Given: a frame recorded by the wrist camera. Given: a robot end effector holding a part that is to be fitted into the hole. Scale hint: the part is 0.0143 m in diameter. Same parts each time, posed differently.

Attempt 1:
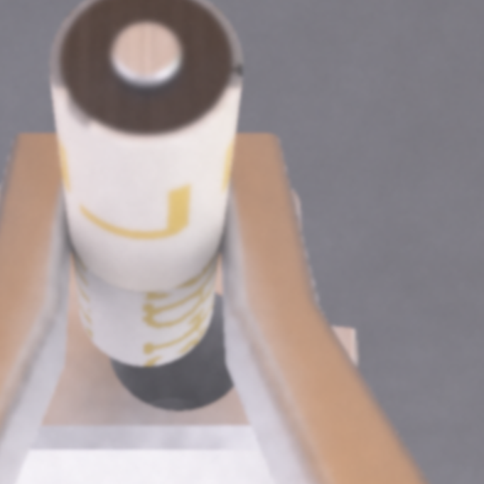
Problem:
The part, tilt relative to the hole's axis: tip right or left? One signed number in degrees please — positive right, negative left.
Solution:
0
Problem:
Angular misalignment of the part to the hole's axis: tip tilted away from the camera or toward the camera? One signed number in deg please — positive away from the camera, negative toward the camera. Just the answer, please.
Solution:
6
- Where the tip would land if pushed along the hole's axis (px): [145, 344]
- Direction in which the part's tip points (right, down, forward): [-0.01, 0.48, 0.88]

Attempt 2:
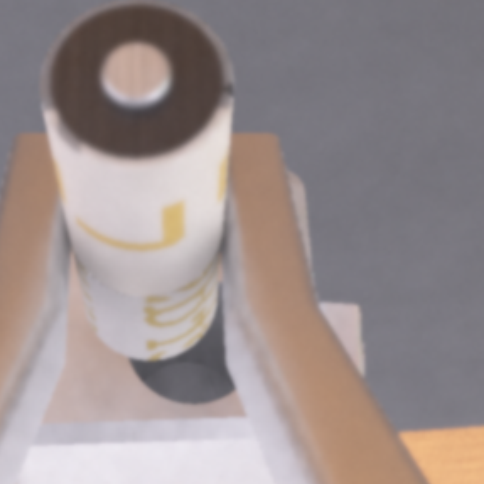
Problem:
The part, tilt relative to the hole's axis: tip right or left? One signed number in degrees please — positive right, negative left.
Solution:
1
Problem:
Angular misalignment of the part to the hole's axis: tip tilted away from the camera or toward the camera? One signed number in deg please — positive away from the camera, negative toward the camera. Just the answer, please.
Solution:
2
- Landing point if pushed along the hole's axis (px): [150, 345]
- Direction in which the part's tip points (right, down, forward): [0.02, 0.44, 0.90]
